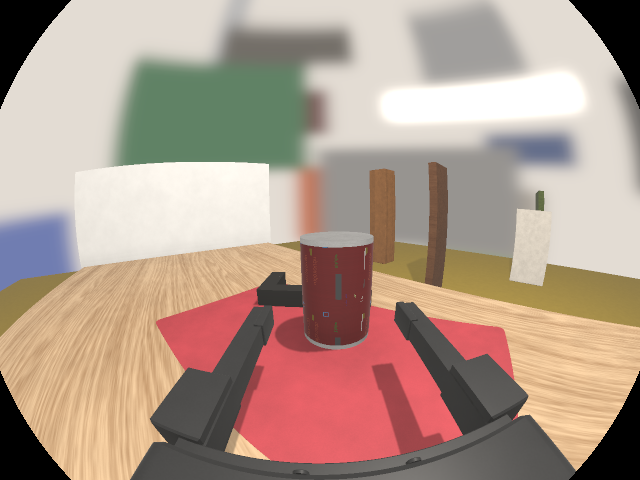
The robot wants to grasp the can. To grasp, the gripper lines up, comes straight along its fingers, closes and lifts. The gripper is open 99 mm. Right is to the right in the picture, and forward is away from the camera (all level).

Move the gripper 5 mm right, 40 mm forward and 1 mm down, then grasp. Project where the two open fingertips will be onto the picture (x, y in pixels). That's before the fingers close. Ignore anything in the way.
(286, 296) and (386, 293)

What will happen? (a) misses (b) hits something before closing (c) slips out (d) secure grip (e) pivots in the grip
c

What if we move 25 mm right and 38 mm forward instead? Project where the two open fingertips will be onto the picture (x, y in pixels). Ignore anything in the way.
(306, 296) and (405, 292)

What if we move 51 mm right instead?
(336, 315) and (446, 305)

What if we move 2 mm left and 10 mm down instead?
(271, 325) and (391, 322)

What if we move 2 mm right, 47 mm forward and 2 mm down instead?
(284, 295) and (382, 292)
